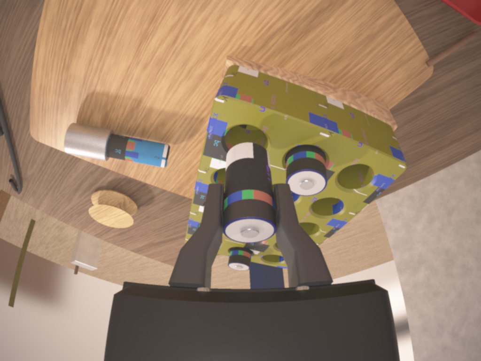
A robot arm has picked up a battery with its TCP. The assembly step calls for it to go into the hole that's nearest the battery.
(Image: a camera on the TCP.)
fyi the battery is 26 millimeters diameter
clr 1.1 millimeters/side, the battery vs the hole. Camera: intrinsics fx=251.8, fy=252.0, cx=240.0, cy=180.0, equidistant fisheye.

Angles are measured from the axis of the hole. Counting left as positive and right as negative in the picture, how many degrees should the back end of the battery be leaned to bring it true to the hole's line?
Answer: 8°
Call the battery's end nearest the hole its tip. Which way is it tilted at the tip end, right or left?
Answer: left
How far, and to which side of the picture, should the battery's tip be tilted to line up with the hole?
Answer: 8° to the right
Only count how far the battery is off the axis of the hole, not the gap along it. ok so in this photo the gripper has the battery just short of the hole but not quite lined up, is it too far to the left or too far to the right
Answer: too far to the right
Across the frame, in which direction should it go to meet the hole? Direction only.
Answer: left
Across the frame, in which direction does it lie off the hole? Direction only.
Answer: right
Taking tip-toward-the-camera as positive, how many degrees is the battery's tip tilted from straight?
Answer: -2 degrees
